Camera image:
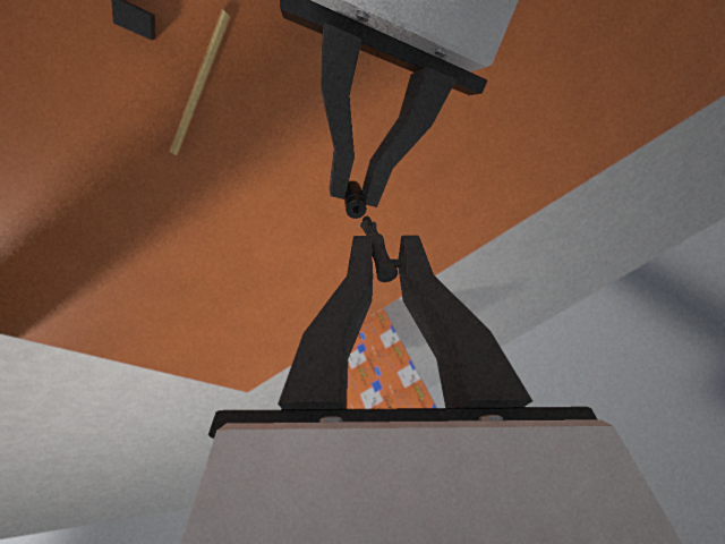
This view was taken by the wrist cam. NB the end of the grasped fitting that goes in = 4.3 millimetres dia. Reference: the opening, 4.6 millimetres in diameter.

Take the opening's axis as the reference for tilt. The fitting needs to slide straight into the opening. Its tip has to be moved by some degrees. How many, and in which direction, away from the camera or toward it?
2 degrees, away from the camera.
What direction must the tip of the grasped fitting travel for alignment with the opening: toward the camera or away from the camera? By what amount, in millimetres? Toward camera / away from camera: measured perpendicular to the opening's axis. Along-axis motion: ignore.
1.4 mm toward
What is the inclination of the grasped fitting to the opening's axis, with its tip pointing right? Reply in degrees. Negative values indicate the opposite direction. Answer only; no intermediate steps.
-4
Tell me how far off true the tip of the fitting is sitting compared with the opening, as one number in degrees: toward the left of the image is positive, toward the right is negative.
4°
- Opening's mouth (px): (356, 210)
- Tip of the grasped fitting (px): (366, 219)
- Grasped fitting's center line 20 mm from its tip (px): (375, 243)
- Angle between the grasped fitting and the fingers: 12 deg
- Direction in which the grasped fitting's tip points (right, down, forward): [-0.20, -0.69, 0.70]
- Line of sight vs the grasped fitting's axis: 35 deg
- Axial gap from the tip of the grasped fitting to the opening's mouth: 8.8 mm
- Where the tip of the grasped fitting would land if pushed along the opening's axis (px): (363, 210)
